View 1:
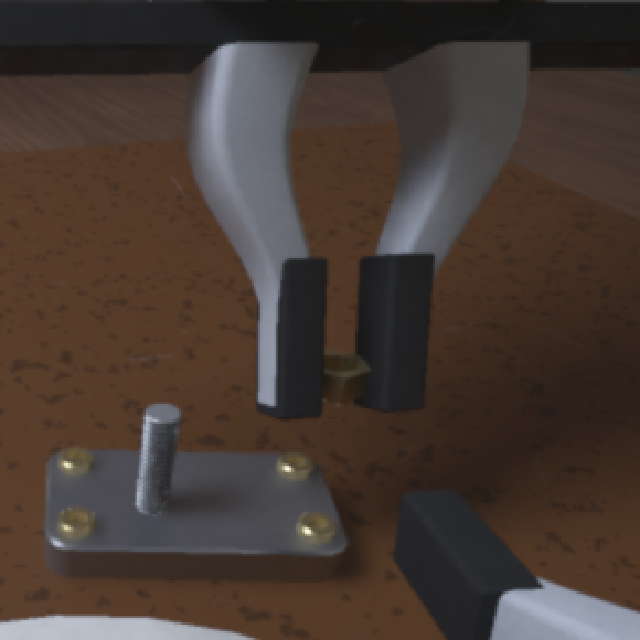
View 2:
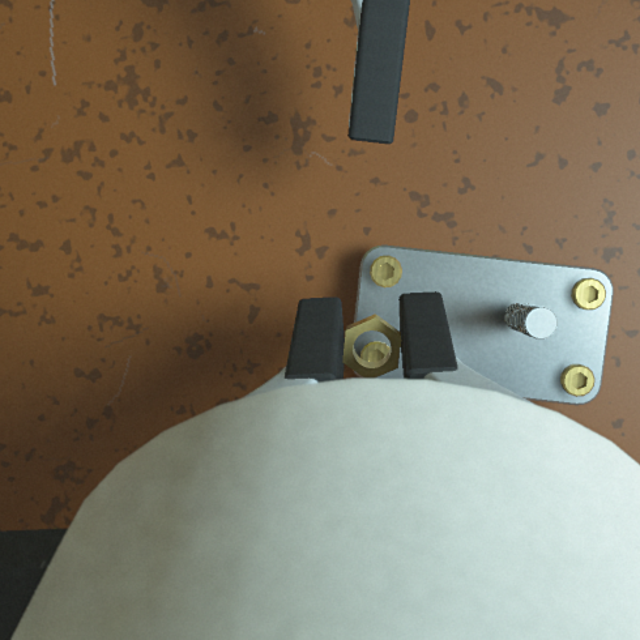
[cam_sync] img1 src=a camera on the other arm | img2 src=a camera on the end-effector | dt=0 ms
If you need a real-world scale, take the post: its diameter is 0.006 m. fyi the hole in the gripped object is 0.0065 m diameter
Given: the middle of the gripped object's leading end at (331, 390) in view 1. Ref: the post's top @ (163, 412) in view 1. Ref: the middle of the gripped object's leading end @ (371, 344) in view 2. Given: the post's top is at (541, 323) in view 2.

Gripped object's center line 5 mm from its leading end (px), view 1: (337, 363)
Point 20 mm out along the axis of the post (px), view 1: (177, 299)
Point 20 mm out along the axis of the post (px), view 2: (573, 332)
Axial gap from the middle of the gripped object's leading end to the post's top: 0.1 cm
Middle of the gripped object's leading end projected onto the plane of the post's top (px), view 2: (372, 343)
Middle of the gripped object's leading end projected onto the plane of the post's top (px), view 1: (330, 393)
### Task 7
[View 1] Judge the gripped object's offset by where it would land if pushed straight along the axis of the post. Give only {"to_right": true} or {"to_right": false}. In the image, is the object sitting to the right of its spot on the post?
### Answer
{"to_right": true}
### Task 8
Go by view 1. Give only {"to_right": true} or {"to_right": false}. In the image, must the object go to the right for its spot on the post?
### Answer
{"to_right": false}
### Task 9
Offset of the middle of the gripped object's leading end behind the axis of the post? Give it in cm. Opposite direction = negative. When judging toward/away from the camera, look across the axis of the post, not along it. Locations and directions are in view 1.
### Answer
1.5
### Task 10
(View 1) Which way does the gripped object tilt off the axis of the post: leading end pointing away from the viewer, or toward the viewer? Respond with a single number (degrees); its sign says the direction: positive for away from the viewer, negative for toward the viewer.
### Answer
-4
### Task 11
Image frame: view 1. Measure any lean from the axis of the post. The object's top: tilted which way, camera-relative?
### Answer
Away from the camera.
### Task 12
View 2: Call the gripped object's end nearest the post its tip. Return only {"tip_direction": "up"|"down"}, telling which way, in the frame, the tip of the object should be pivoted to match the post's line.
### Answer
{"tip_direction": "down"}
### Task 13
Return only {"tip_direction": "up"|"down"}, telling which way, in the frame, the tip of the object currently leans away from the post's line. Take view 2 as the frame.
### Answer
{"tip_direction": "up"}
